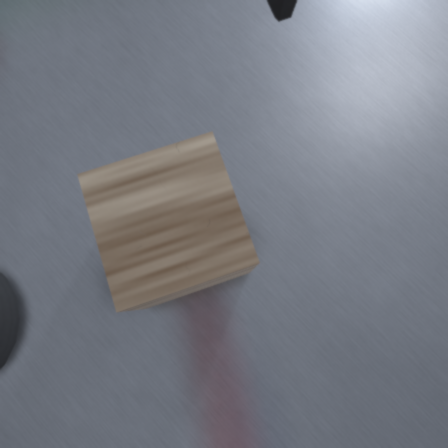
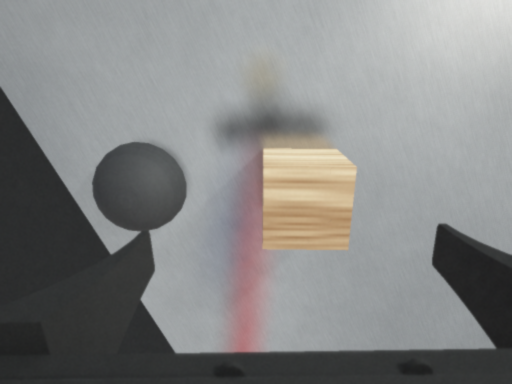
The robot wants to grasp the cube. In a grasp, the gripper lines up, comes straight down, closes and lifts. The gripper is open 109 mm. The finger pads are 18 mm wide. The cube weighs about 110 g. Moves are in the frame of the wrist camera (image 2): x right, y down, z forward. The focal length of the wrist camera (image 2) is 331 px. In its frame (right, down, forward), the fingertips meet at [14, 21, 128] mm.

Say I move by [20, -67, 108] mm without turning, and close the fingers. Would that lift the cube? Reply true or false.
false

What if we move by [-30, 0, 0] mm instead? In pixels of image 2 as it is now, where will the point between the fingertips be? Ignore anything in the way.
[214, 247]

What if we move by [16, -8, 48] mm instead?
[312, 216]

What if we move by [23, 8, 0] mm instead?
[350, 266]

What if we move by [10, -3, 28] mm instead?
[305, 231]
